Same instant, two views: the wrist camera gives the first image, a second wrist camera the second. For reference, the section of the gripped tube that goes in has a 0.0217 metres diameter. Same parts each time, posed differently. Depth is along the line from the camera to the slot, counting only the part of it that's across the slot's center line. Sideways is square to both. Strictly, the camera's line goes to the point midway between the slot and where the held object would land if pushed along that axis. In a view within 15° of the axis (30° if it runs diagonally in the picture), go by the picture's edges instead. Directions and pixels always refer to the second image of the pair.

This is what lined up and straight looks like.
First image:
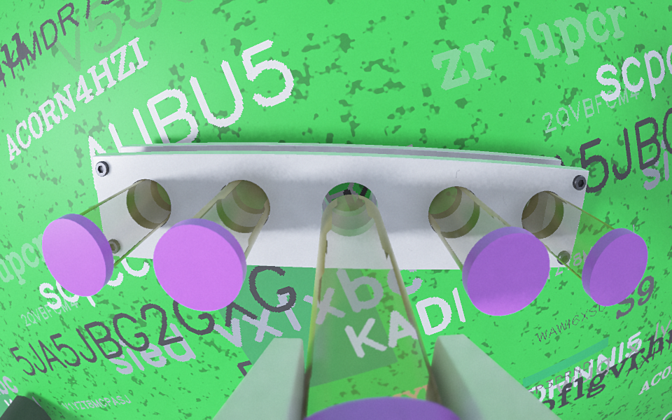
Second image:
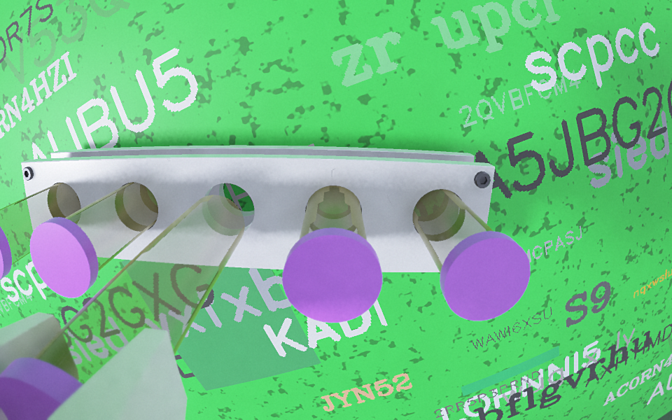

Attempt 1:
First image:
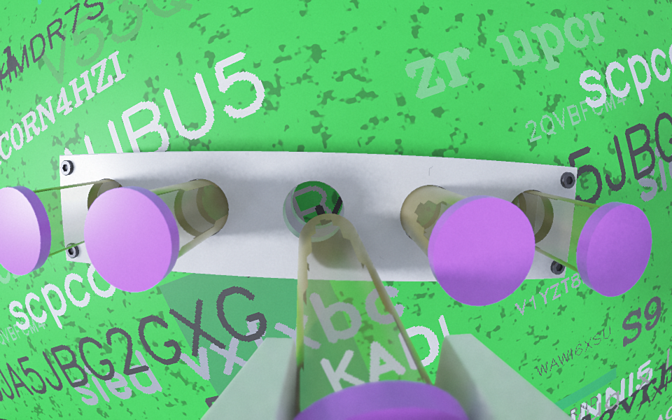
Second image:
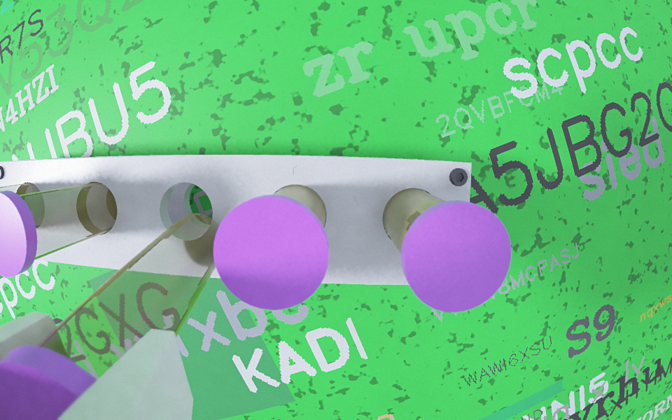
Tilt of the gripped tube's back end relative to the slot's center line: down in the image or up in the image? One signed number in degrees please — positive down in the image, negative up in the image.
6.0
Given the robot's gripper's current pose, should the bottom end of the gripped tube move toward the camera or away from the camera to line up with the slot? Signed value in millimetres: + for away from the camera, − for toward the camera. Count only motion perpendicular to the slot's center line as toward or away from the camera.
0
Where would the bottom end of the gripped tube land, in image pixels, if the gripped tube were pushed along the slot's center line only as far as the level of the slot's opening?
(200, 239)

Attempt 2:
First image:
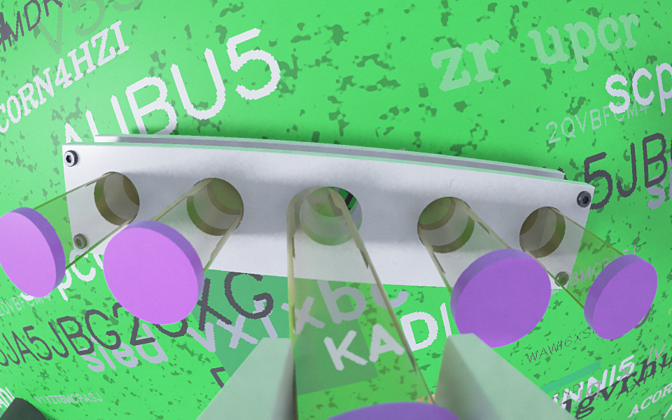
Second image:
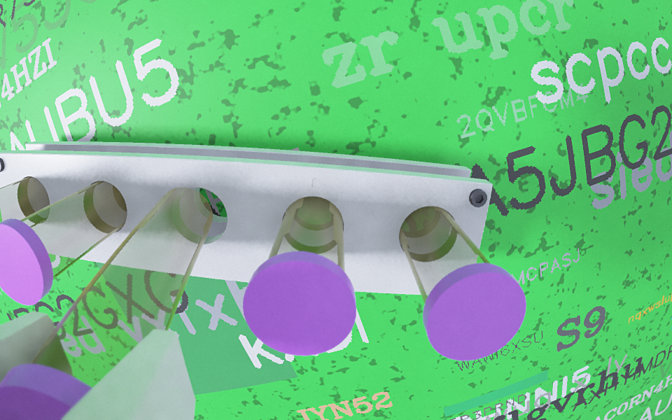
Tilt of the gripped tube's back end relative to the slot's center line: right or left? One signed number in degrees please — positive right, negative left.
7.3
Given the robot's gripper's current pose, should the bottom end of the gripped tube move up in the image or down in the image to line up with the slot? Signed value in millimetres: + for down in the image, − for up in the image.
1
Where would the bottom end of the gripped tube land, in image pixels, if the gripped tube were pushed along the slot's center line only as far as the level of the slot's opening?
(186, 213)

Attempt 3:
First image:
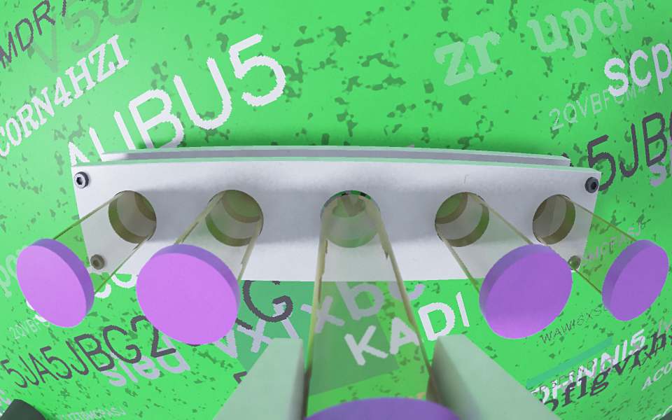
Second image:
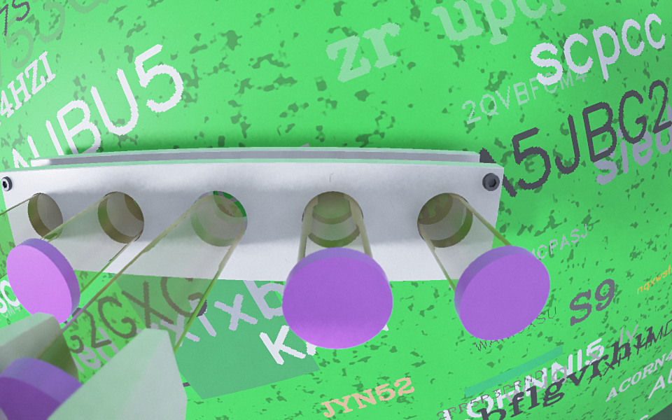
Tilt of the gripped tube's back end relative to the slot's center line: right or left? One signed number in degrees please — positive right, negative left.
-1.6
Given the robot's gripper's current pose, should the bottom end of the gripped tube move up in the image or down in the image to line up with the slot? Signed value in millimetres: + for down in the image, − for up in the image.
0
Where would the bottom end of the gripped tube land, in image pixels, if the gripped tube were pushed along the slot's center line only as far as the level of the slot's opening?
(218, 220)

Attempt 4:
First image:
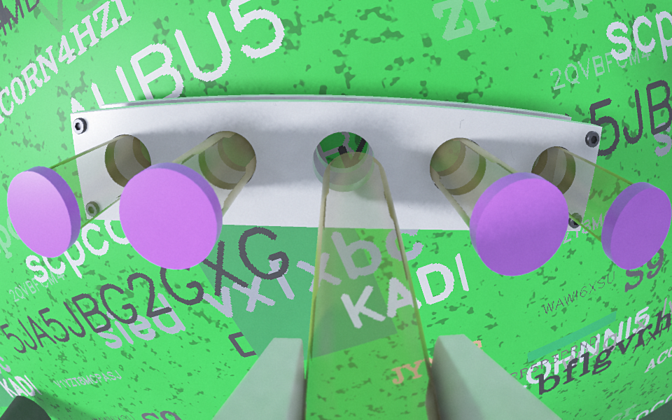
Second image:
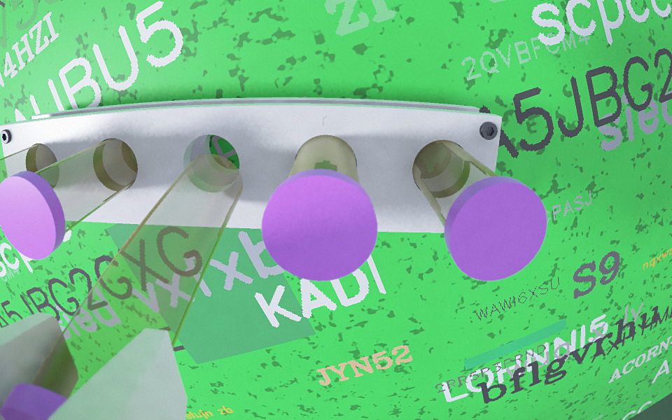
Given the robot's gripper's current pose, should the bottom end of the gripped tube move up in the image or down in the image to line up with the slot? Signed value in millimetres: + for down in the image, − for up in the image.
-4
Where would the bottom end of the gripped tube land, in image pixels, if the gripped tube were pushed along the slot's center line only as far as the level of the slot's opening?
(220, 174)

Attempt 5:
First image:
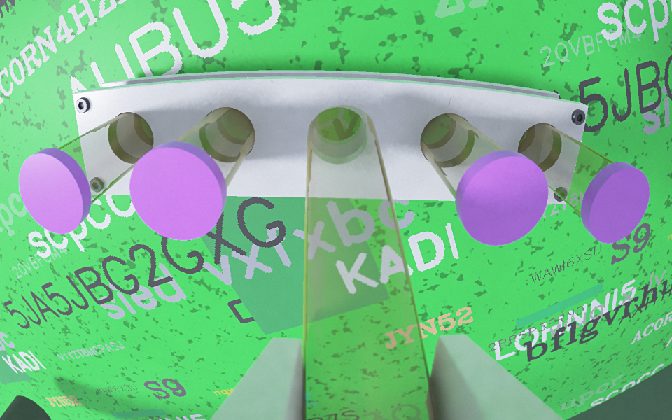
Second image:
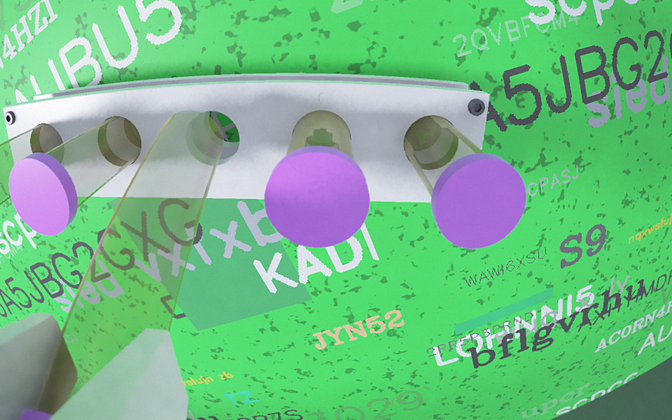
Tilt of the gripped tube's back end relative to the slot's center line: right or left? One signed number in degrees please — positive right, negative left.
1.6
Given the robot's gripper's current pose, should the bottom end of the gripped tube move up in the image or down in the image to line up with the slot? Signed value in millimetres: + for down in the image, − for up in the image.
7
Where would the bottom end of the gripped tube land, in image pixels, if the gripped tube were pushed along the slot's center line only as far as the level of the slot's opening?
(211, 121)
